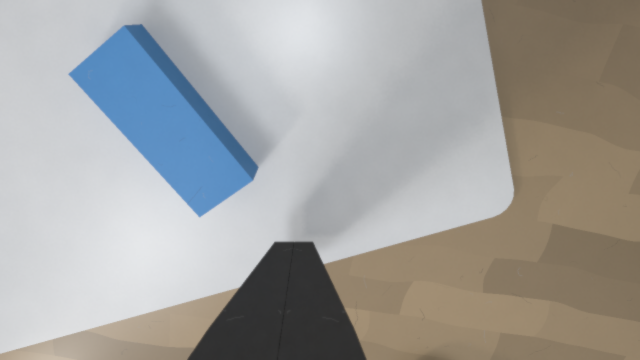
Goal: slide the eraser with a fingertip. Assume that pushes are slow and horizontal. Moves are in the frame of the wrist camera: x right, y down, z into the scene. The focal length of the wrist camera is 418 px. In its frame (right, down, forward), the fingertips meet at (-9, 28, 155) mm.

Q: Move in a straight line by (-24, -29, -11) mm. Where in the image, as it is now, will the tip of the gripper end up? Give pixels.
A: (222, 176)

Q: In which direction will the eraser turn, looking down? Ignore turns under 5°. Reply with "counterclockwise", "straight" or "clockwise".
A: straight

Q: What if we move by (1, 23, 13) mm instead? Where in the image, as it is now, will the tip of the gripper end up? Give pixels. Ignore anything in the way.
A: (298, 306)
